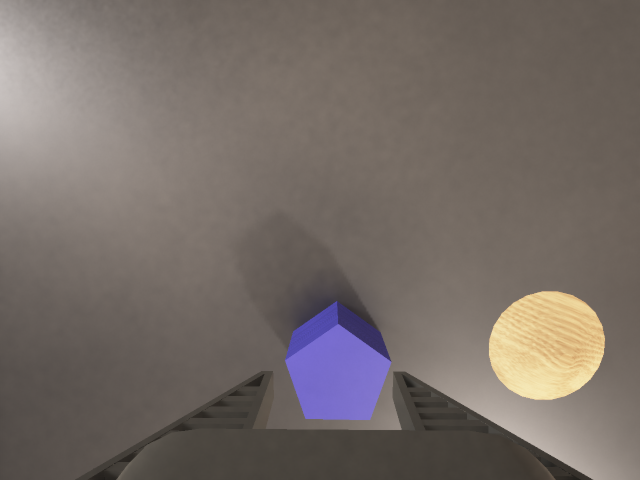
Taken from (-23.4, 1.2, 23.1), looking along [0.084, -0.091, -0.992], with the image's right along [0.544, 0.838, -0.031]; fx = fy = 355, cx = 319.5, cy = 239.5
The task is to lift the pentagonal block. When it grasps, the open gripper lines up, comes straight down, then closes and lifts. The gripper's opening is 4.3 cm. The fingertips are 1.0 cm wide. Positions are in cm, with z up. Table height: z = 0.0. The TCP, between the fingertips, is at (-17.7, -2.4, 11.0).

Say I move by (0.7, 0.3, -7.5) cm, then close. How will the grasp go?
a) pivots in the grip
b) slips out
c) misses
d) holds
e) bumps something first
b
